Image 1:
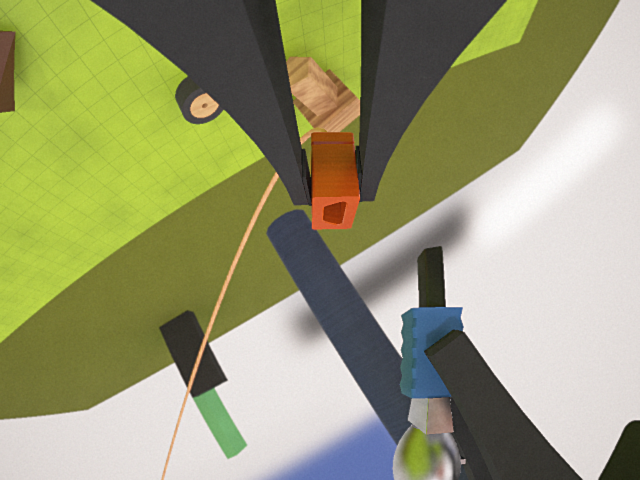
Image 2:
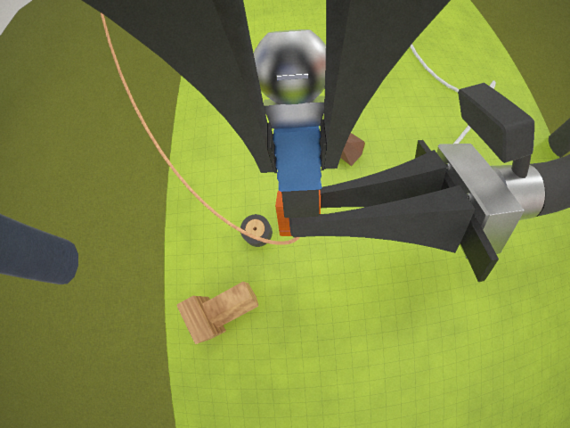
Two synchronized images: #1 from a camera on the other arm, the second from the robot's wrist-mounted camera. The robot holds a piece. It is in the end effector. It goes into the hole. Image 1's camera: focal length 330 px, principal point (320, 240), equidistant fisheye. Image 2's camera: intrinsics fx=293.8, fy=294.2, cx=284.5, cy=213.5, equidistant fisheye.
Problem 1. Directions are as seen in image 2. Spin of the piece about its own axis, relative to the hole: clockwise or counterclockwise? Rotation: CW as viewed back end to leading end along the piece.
counterclockwise

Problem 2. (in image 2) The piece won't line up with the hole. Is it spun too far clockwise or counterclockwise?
It's spun 4° too far counterclockwise.

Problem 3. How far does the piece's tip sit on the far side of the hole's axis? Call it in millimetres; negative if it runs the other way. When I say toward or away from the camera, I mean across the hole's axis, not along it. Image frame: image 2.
-32.8

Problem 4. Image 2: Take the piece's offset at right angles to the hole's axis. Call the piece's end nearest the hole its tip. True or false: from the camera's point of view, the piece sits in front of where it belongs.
True

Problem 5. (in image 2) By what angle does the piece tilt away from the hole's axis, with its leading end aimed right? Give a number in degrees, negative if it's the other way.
0

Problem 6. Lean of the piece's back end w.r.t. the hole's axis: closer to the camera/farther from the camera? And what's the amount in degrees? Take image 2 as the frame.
farther, 5°

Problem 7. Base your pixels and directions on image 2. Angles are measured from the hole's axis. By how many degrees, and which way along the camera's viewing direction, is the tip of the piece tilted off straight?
5° toward the camera
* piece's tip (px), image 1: (427, 253)
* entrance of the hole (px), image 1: (333, 214)
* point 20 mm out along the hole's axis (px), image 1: (336, 266)
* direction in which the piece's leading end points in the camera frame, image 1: [0.05, -0.94, 0.35]
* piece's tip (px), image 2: (301, 213)
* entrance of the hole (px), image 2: (298, 198)
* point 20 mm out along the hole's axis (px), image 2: (296, 172)
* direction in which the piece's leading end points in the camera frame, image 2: [0.08, 0.77, 0.63]
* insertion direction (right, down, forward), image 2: [0.08, 0.72, 0.69]
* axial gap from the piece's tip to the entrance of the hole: 17.5 mm
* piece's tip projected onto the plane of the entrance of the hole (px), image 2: (302, 236)
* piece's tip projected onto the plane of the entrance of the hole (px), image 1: (421, 209)

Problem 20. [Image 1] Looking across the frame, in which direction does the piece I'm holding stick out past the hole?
To the right.

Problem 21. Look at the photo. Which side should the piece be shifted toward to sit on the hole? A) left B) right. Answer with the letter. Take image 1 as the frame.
A
